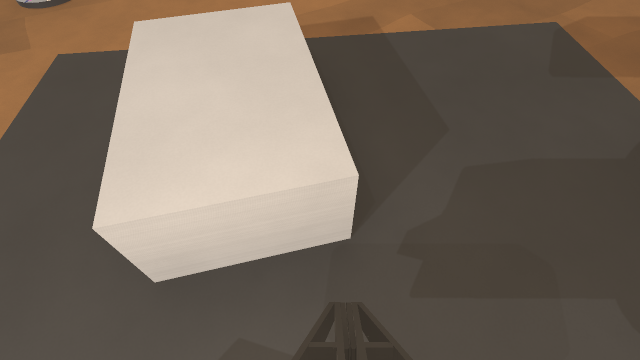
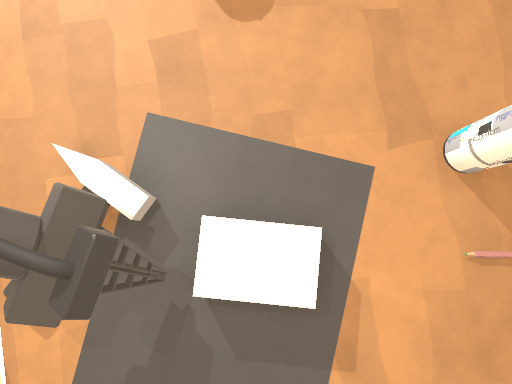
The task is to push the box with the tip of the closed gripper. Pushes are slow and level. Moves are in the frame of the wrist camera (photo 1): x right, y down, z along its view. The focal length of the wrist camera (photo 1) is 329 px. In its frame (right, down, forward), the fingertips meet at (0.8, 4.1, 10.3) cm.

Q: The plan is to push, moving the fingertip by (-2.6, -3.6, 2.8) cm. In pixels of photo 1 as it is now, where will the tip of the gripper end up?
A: (275, 192)

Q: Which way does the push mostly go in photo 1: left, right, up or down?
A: up

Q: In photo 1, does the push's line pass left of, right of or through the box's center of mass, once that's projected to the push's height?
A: Through it

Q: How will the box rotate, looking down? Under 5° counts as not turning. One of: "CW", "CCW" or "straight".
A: straight
